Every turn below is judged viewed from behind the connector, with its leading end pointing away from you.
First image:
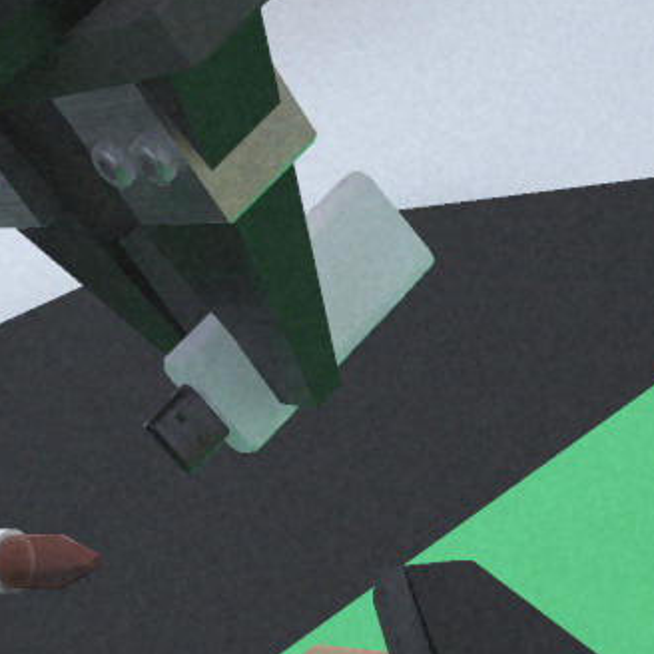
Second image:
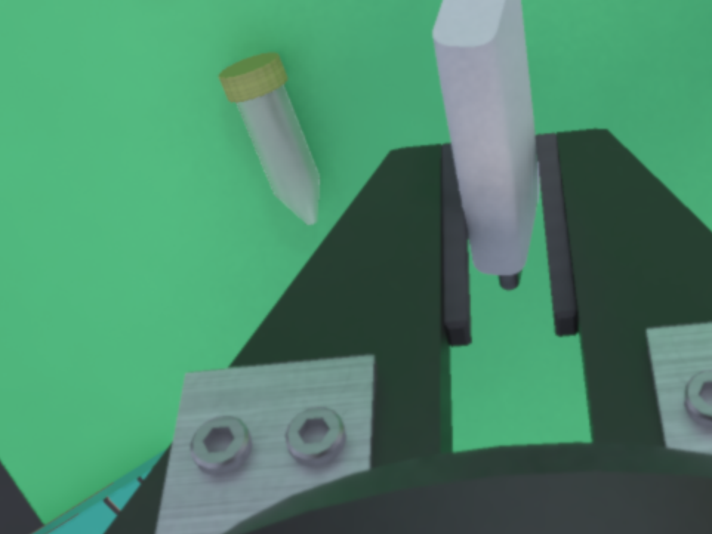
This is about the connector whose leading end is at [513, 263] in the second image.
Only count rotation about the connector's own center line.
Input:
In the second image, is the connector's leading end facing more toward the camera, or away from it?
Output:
Away
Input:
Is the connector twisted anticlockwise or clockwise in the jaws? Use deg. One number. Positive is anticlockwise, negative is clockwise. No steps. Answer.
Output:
-12
